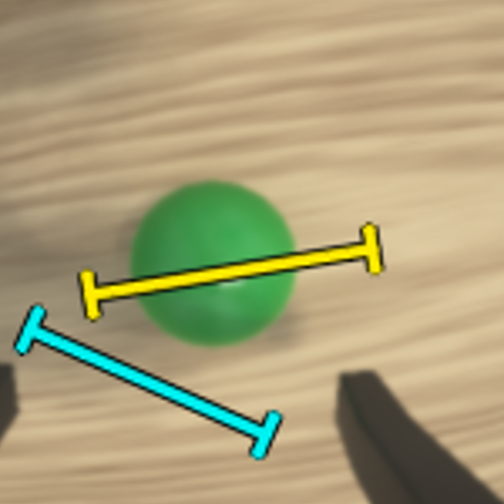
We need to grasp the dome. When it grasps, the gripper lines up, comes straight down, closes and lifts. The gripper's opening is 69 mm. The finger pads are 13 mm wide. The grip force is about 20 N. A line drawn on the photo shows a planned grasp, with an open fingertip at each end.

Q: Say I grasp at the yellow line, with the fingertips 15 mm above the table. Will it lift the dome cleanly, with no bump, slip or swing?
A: No
